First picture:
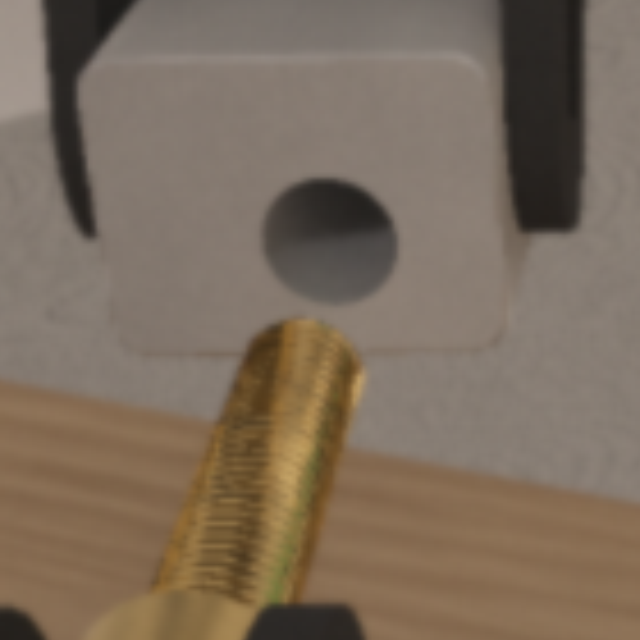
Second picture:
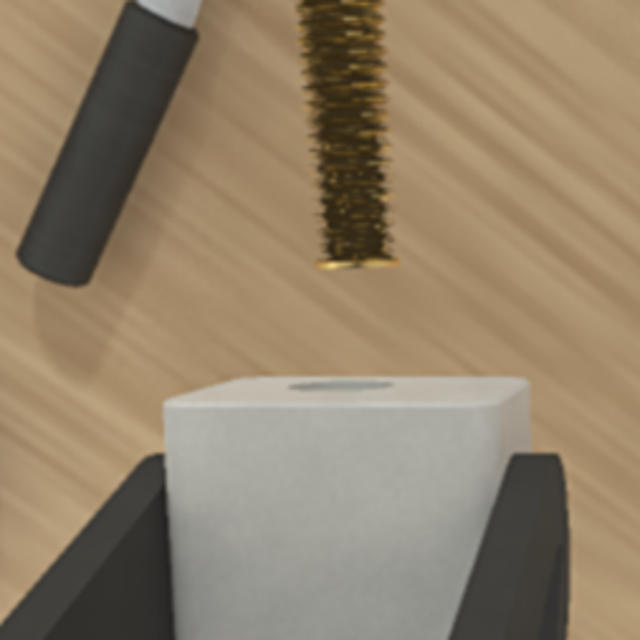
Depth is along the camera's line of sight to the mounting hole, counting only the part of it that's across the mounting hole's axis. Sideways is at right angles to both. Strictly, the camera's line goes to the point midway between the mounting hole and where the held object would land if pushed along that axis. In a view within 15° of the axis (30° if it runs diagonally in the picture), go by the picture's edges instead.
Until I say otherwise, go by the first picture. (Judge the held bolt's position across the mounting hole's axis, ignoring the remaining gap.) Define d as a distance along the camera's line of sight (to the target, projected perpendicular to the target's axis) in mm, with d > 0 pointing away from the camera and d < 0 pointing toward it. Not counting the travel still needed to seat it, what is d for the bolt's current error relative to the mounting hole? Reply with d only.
4.6

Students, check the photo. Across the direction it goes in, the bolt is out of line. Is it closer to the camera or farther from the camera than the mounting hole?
Farther

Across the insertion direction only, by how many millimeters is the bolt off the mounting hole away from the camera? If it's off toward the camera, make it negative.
+4.6 mm

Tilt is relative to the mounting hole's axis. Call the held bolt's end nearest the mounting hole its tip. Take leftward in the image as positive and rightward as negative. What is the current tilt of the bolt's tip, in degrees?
1.6°
